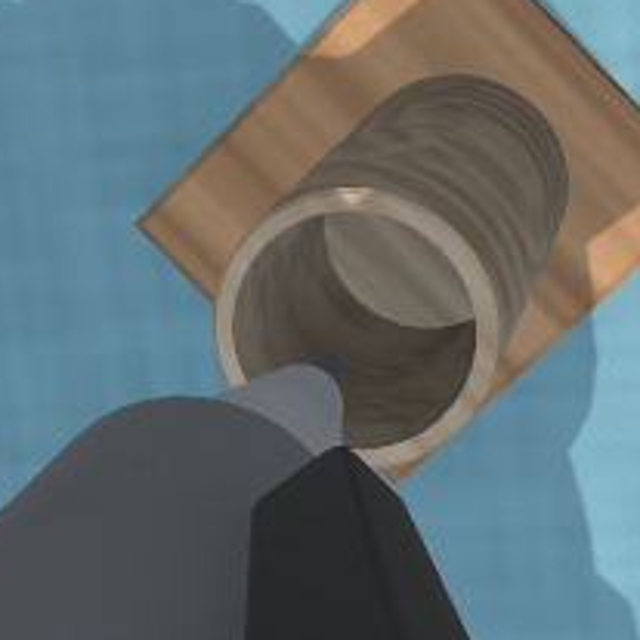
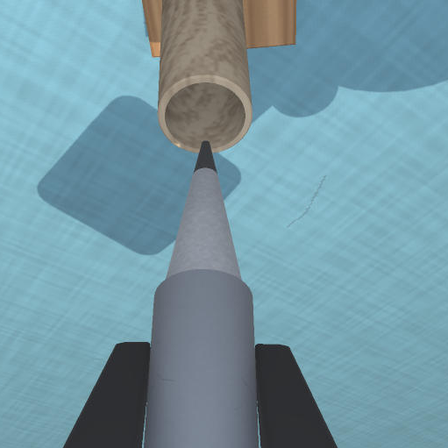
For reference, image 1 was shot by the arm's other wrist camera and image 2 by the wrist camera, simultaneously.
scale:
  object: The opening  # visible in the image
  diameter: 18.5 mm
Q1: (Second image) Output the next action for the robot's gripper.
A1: It's lined up and straight, so push it straight in.
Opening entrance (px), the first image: (352, 332)
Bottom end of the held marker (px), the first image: (330, 364)
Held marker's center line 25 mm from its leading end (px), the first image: (259, 463)
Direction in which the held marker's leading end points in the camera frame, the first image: [0.22, -0.30, 0.93]
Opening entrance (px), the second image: (205, 117)
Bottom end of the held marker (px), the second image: (205, 143)
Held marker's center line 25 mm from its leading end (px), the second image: (204, 227)
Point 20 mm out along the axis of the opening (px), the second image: (206, 177)
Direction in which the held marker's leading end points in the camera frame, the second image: [0.00, -0.82, 0.58]
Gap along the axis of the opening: 9.1 mm
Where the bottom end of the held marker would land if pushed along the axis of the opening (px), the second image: (205, 117)
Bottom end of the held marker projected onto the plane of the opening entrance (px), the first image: (352, 332)
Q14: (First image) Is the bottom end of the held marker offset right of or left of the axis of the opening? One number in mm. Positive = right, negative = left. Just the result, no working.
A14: 0.0
